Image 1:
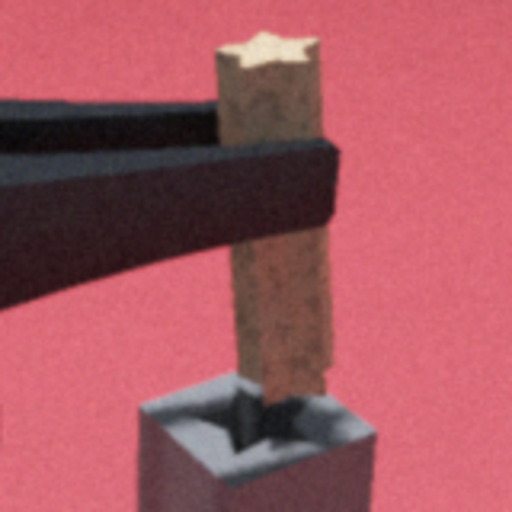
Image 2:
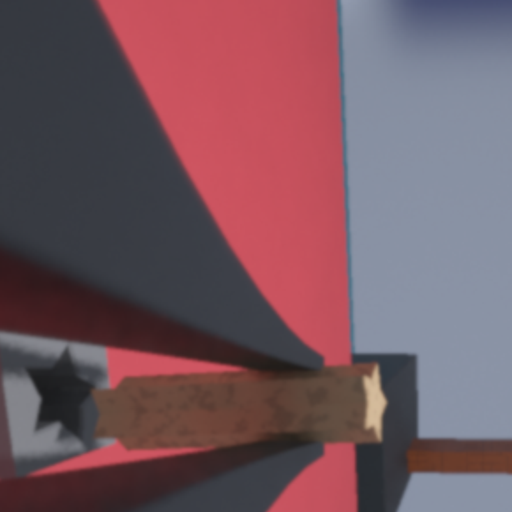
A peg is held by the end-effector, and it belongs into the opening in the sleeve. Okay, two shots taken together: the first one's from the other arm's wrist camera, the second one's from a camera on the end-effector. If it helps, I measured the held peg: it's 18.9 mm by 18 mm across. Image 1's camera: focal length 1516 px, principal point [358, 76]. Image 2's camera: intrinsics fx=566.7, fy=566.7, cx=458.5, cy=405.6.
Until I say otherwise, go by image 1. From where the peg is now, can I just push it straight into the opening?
Not yet. Swing the peg's rear end 6° right, pivoting on its leading end. Roll it 10° counterclockwise, as seen from its rear end. Shift the peg 5.7 mm left and 2.4 mm away from the camera. Then slide it straight in.
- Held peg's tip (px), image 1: [289, 378]
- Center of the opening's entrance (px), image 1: [257, 417]
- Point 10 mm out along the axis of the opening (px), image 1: [259, 372]
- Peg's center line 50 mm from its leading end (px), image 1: [274, 135]
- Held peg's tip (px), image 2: [116, 413]
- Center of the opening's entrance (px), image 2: [64, 394]
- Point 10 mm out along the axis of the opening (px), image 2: [104, 394]
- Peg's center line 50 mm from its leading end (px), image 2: [308, 405]
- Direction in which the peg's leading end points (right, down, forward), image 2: [-0.99, 0.04, 0.13]
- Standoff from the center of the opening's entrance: 10.4 mm
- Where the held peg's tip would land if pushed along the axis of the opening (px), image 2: [76, 413]
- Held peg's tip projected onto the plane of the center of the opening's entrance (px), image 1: [286, 425]
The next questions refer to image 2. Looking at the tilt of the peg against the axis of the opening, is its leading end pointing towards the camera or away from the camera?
Away
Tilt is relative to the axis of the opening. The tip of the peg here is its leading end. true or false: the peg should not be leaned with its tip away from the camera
true
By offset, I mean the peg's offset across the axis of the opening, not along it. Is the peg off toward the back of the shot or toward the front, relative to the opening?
Toward the back
